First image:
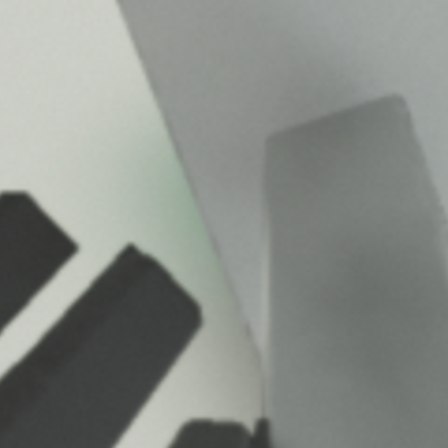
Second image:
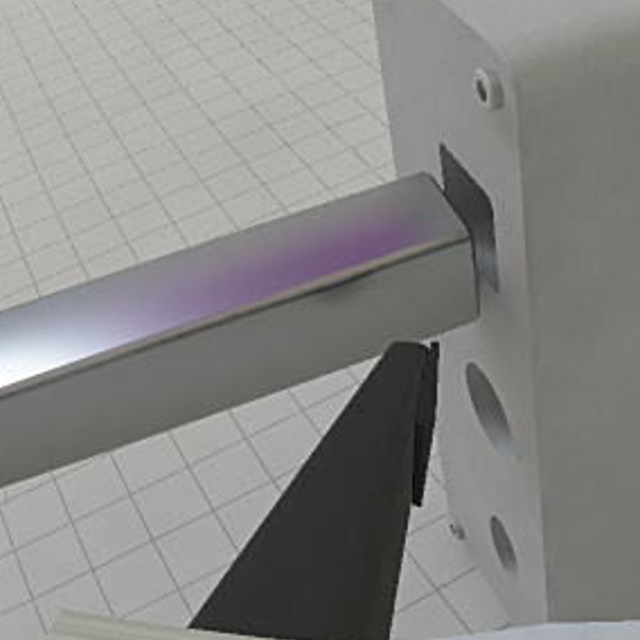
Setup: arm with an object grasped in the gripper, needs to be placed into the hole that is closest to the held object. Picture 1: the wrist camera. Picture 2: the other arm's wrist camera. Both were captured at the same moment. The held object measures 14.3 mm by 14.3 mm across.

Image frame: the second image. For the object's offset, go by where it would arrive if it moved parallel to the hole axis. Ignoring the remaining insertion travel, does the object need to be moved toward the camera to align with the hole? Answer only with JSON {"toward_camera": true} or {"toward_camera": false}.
{"toward_camera": true}

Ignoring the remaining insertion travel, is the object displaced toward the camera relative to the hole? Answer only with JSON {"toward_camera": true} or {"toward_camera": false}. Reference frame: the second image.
{"toward_camera": false}

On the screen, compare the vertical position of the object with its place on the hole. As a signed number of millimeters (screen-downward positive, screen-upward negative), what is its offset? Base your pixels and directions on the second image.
+2 mm
